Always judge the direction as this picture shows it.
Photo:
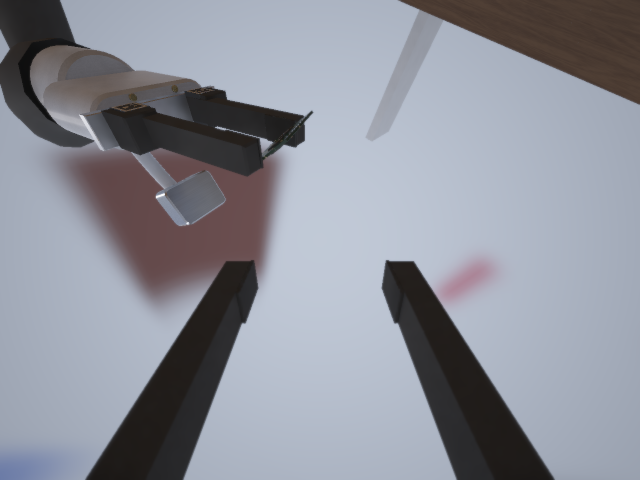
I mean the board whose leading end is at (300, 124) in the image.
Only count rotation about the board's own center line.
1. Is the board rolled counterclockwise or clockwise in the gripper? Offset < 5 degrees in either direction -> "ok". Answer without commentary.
Counterclockwise
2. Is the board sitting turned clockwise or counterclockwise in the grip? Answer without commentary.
Counterclockwise
